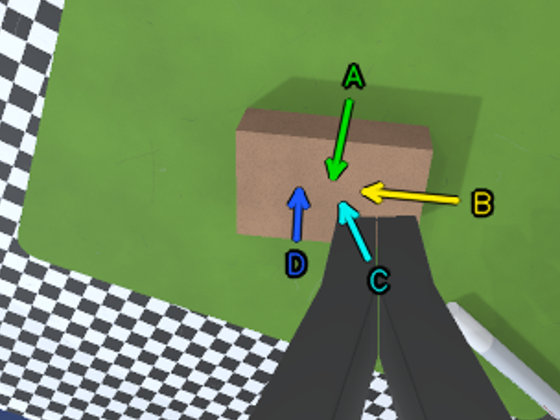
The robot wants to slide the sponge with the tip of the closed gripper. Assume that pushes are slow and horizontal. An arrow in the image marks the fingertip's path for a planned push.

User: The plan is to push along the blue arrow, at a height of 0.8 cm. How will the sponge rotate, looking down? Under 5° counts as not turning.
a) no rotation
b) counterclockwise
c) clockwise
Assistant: c

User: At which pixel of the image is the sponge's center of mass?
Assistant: [332, 180]

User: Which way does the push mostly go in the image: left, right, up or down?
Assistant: up

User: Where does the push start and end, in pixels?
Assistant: From [296, 238] to [299, 191]
